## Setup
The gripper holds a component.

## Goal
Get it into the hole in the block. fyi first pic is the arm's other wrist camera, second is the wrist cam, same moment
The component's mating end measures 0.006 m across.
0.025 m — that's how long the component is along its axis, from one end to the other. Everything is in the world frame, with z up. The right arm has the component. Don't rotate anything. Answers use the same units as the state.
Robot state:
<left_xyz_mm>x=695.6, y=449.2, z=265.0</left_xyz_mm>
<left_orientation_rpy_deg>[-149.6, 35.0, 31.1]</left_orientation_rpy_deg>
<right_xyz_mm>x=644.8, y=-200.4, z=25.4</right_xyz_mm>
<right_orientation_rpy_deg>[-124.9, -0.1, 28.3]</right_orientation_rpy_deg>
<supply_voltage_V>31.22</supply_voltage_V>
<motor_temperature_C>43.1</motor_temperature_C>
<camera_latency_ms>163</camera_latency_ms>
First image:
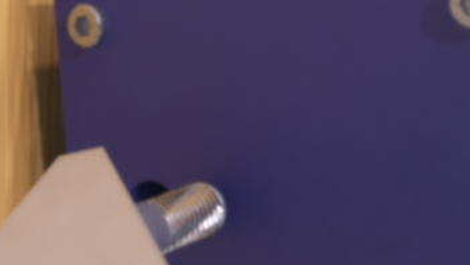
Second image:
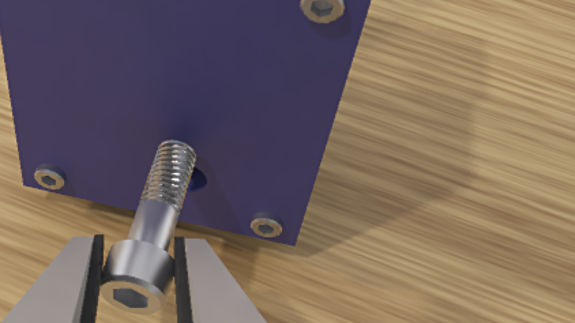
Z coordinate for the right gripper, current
25.4 mm

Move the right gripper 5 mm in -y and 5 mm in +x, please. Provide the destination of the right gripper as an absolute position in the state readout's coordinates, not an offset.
x=649.8, y=-205.4, z=25.4
